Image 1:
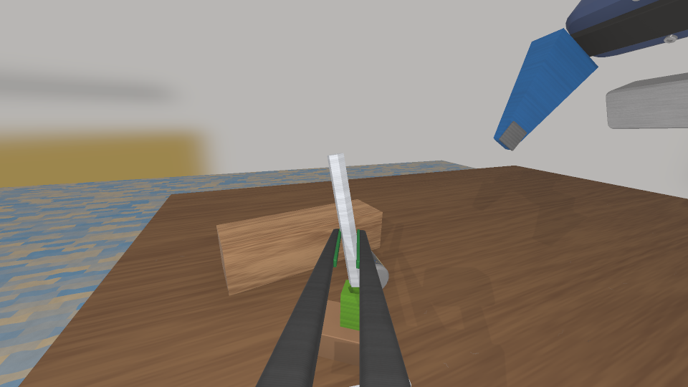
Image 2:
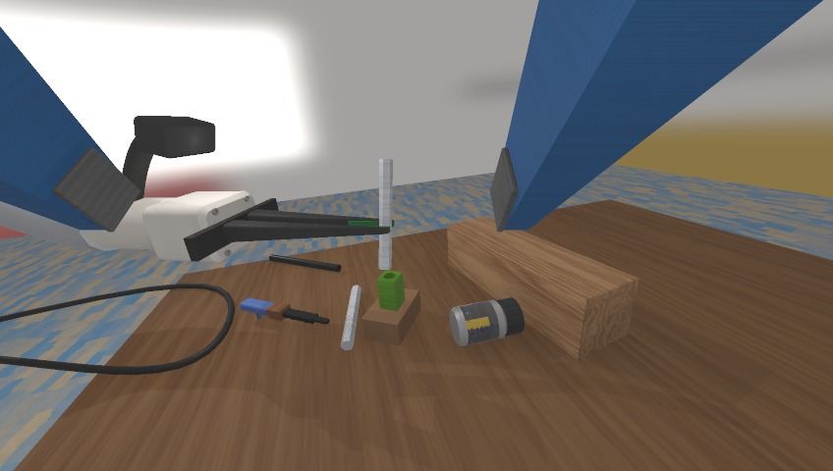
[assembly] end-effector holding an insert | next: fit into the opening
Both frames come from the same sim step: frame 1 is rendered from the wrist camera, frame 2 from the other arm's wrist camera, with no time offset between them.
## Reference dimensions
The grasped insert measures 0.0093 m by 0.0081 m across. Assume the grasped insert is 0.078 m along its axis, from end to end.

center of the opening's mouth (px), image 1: (355, 288)
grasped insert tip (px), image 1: (356, 282)
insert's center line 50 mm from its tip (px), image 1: (343, 204)
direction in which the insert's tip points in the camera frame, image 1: [0.16, 0.96, 0.23]
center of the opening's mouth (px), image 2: (389, 275)
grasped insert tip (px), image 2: (385, 268)
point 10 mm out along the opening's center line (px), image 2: (388, 263)
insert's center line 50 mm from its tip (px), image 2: (385, 200)
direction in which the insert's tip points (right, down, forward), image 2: [-0.03, 0.98, 0.20]
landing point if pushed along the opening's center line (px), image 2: (386, 276)
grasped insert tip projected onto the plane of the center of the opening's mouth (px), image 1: (356, 291)
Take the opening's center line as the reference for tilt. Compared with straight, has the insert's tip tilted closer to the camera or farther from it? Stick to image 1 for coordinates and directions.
Closer to the camera.
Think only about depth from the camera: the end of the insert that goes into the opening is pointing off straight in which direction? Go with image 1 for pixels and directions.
Toward the camera
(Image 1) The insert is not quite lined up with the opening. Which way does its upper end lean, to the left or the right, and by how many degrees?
To the left, 11°
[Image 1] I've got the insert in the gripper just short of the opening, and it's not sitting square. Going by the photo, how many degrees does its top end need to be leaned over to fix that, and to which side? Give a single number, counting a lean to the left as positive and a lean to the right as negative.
-11°
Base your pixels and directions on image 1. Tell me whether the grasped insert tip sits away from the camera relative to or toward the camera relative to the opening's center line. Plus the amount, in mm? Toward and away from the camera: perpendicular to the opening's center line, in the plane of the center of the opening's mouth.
toward, 2.5 mm
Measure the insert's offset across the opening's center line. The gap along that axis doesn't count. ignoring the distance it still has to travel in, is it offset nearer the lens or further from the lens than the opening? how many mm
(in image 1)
nearer the lens, 2.5 mm
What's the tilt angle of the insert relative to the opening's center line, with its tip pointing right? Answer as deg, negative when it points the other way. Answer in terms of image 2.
-7
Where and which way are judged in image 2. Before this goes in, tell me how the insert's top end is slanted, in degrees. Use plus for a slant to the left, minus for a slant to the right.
-7°
